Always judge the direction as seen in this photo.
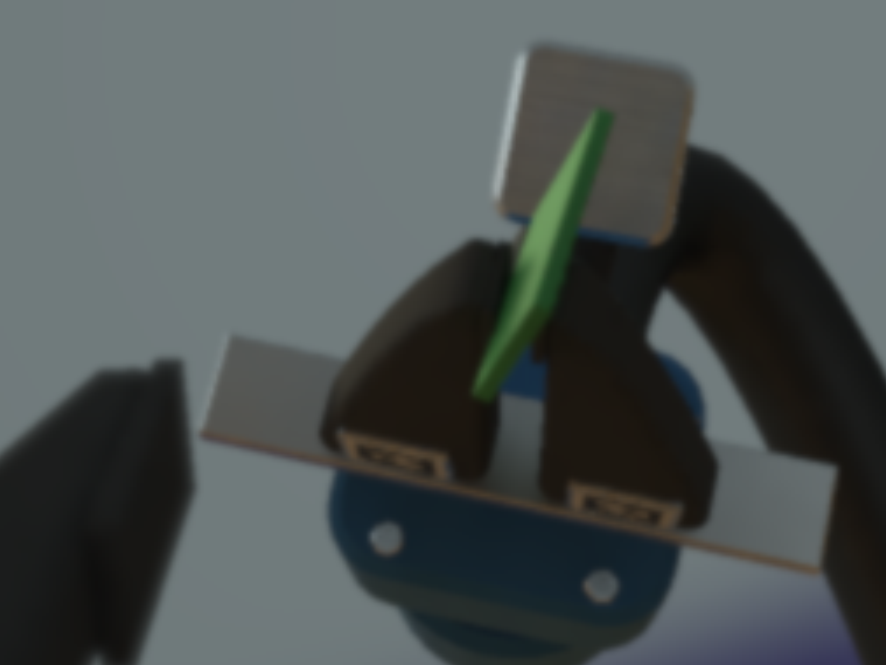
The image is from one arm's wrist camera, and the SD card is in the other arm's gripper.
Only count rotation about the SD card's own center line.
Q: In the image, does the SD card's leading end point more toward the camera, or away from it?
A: Toward
